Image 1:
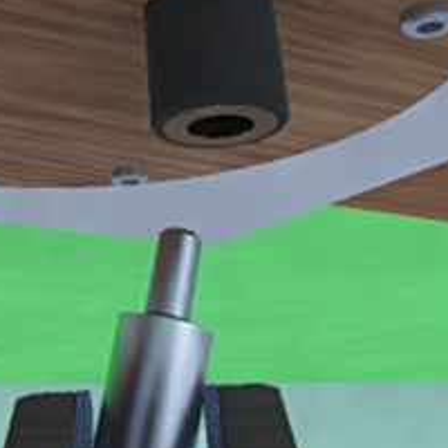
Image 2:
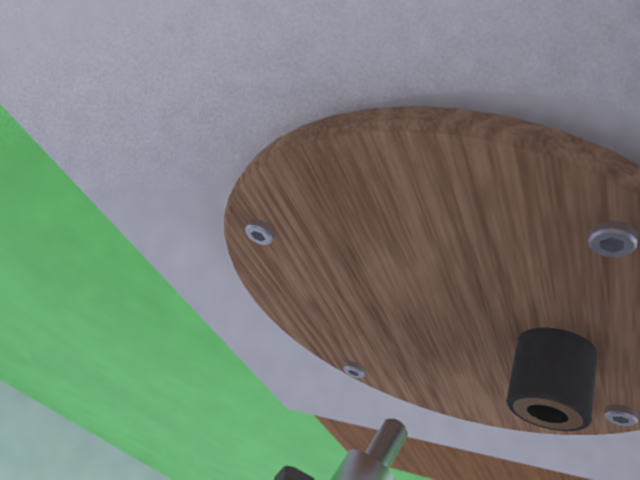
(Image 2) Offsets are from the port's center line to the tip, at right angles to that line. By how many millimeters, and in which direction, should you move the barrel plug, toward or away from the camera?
25.4 mm toward the camera

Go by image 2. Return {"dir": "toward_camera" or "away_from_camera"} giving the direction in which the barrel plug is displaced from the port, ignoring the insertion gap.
{"dir": "away_from_camera"}

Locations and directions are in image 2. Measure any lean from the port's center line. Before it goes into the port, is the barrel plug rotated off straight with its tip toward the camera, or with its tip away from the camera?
It's rotated with its tip away from the camera.

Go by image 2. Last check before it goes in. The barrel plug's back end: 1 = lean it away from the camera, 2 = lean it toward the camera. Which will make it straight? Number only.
1

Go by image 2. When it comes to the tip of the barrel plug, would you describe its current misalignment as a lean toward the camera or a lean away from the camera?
Away

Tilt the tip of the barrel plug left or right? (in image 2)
Left

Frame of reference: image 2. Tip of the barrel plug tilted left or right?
Right

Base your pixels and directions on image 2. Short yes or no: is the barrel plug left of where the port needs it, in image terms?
Yes

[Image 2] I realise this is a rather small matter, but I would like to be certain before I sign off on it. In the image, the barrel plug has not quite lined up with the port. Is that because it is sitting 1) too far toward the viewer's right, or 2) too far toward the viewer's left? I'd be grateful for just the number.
2

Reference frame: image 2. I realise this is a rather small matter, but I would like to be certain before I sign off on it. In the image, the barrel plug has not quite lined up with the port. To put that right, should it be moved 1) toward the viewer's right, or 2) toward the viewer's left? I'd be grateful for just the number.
1
